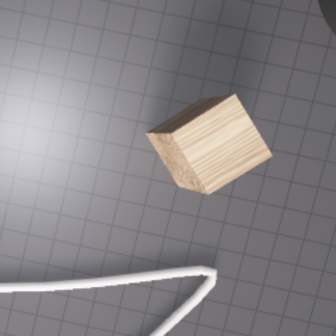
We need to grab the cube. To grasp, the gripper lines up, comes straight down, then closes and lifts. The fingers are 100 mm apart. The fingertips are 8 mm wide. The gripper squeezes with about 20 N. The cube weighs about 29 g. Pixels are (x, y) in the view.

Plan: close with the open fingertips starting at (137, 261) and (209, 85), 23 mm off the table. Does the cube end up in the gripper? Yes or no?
No
